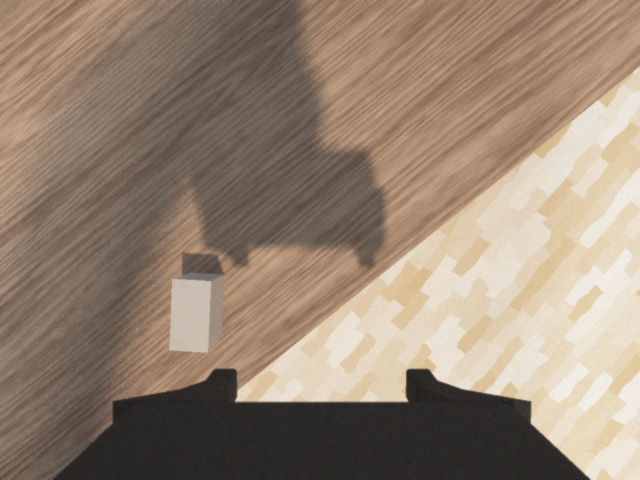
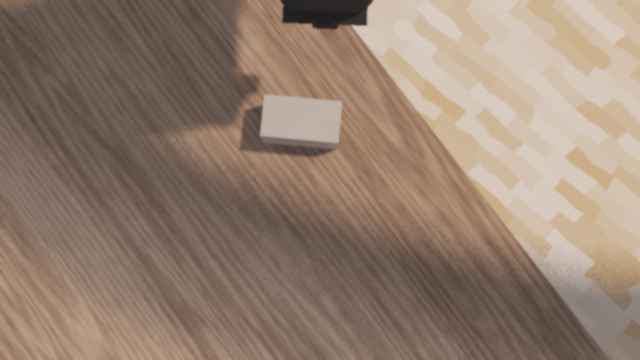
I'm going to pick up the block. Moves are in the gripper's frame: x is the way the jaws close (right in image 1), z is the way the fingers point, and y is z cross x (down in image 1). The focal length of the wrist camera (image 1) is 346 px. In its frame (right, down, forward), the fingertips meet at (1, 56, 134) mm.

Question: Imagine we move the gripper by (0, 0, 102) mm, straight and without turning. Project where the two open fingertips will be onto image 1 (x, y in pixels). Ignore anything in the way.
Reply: (273, 316) and (369, 315)

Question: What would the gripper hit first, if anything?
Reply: The table
